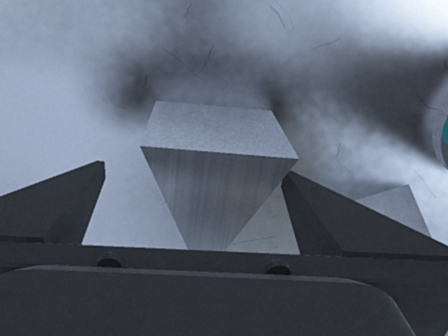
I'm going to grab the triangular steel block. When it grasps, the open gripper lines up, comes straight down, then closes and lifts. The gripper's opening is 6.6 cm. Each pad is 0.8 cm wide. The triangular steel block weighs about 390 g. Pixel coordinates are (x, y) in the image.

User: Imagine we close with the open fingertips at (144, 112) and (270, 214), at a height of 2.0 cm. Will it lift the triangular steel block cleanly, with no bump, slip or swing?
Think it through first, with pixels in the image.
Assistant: Way in: clear.
The fingers overlap it by 1.6 cm from their tips.
Width at the pads: 4.7 cm
Once gripped, the pads press on it about 5° from head-on.
Weight: about 390 g
Center of mass: (210, 168), 0.8 cm horizontally from the middle of where it's gripped
The pads can hold that.
Answer: Yes.
